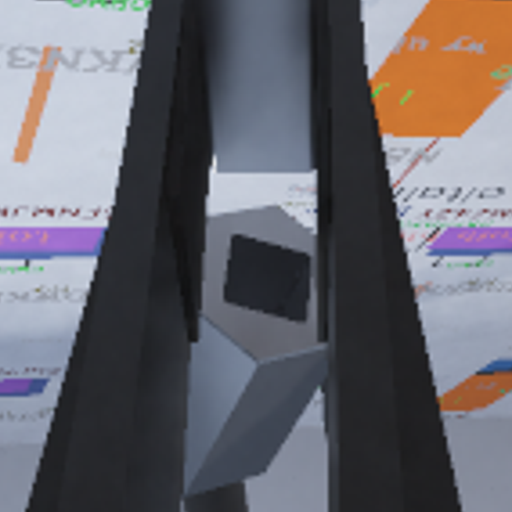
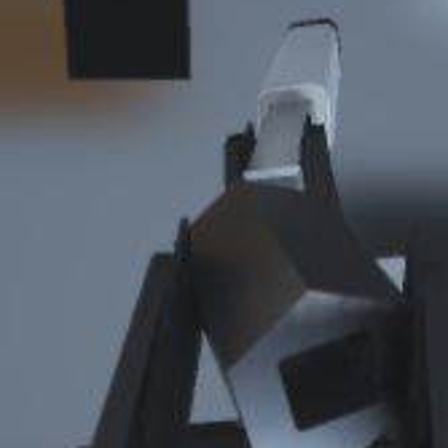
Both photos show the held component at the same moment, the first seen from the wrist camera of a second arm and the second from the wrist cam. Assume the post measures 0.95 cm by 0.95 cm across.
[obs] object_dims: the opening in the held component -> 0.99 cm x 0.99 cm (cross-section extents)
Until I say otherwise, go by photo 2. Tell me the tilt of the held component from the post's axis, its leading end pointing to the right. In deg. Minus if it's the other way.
-21
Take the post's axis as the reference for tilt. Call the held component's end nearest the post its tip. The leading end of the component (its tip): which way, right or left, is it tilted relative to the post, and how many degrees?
Left, 21°
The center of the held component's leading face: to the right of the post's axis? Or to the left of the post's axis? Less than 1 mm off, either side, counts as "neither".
neither
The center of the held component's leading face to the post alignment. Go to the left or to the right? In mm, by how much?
right, 1 mm
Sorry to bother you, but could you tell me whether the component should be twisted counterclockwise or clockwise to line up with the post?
Clockwise
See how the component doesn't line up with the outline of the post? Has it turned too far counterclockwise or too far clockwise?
counterclockwise
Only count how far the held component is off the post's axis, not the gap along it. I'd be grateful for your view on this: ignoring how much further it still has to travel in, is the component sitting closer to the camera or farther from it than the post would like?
closer
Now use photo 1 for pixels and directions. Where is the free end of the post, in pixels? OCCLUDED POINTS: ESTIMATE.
[264, 137]
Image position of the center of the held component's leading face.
[268, 277]
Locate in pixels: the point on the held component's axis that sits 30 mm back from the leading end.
[196, 414]
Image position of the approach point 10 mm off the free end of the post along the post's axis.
[266, 197]
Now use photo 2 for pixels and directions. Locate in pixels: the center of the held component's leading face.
[257, 255]
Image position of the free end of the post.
[275, 199]
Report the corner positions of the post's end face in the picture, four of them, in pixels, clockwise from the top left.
[247, 178], [296, 172], [303, 219], [255, 225]
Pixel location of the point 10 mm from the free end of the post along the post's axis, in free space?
[270, 220]
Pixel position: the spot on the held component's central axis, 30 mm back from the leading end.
[331, 381]
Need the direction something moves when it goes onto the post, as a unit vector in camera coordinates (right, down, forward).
[0.06, -0.44, 0.90]
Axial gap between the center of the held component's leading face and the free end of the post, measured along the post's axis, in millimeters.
30 mm
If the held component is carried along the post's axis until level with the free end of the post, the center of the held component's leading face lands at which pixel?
[275, 185]
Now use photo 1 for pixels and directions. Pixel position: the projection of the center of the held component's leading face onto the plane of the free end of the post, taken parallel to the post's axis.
[261, 118]
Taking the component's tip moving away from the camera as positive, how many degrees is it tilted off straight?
7°
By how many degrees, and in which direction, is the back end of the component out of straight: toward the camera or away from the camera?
7°, toward the camera
